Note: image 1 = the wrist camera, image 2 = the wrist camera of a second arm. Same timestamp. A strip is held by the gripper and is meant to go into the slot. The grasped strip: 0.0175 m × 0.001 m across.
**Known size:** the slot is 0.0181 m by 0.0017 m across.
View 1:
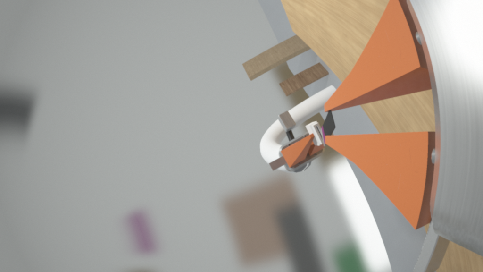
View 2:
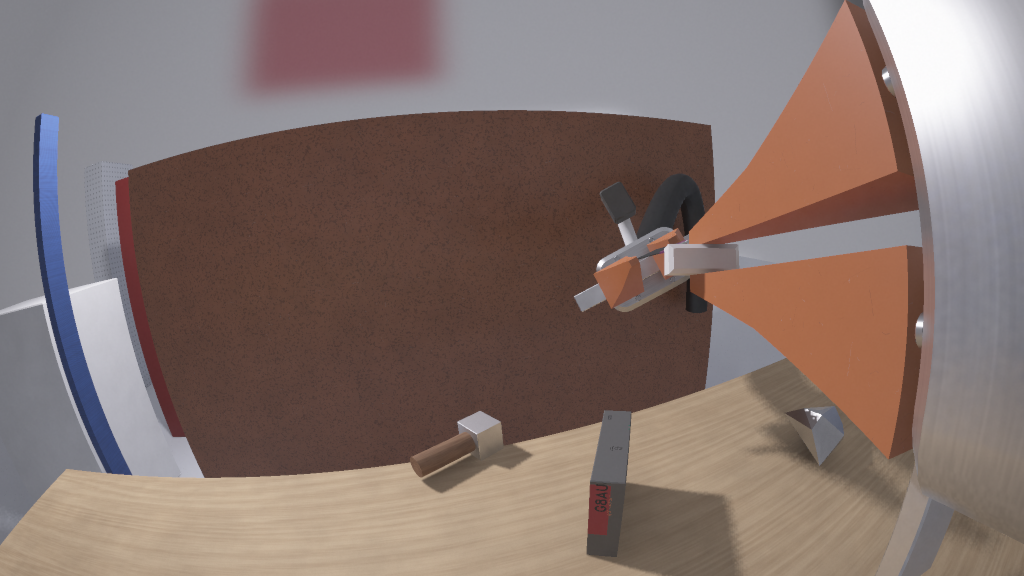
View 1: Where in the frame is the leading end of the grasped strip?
(322, 138)
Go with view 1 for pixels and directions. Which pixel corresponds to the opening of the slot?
(320, 133)
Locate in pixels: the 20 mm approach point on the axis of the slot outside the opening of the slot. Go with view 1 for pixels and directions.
(327, 132)
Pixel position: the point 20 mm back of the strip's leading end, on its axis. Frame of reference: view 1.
(327, 129)
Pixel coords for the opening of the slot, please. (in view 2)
(694, 263)
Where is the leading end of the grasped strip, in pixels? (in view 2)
(682, 244)
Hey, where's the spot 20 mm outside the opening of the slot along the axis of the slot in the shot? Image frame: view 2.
(687, 266)
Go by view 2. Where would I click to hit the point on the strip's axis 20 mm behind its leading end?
(662, 249)
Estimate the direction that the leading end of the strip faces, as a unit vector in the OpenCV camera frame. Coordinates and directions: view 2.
[0.17, -0.05, -0.98]
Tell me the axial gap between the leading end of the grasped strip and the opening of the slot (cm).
3.20
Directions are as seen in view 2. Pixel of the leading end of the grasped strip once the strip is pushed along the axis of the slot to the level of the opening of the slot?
(692, 235)
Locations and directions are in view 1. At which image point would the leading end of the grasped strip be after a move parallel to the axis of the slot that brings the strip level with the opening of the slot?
(311, 137)
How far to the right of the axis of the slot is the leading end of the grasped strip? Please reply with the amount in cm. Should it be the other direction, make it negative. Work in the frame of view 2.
-0.03
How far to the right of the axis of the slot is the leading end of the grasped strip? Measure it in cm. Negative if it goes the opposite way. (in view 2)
-0.03
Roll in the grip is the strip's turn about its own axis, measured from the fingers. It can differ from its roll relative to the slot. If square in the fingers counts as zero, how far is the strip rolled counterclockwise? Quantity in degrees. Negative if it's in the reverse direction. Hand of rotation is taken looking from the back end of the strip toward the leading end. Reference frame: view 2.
6
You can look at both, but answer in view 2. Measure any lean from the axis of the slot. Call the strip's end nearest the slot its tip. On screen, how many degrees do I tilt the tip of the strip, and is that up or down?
3°, down
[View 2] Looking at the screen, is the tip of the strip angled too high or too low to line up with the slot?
Too high
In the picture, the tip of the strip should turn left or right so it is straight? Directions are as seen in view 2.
left
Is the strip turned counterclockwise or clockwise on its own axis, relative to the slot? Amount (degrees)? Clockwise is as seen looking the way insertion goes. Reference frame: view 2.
24° clockwise
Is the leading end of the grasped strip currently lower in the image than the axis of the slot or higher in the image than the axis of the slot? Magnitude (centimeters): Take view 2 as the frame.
1.18 cm higher
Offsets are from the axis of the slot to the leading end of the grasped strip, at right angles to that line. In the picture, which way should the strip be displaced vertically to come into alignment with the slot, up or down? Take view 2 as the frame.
Down
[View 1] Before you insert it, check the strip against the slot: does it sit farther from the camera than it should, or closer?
Closer
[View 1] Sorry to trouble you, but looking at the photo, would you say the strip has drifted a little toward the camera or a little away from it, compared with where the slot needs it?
toward
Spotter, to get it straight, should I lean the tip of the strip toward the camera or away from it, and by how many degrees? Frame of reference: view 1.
Toward the camera, 9°
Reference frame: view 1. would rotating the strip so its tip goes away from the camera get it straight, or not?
no
